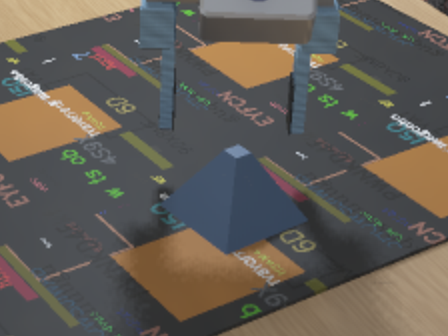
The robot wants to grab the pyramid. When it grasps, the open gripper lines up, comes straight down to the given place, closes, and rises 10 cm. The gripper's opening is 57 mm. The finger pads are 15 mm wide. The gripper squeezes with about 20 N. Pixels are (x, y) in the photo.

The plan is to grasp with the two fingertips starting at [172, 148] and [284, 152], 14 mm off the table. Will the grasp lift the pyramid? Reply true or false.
false
